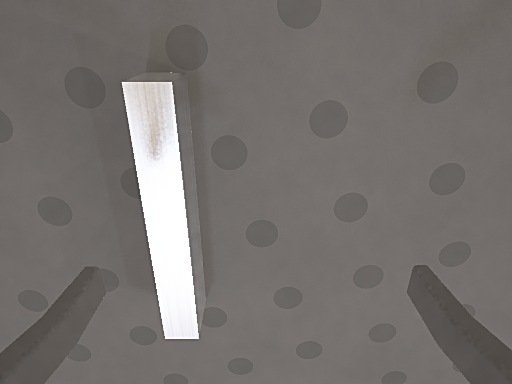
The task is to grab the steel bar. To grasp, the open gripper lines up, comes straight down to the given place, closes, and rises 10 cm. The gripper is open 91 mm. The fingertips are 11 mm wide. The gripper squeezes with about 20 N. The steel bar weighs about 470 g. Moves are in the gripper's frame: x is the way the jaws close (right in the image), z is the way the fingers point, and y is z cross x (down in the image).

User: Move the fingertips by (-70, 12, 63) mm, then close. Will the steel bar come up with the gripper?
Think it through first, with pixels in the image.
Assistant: Open fingertips: (17, 212) and (205, 211)
Their height above the table: 8 mm
Way in: clear.
The fingers overlap it by 20 mm from their tips.
Width at the pads: 17 mm
Once gripped, the pads press on it head-on.
Weight: about 470 g
Center of mass: (174, 219), 1 mm horizontally from the middle of where it's gripped
The pads can hold that.
Answer: Yes.
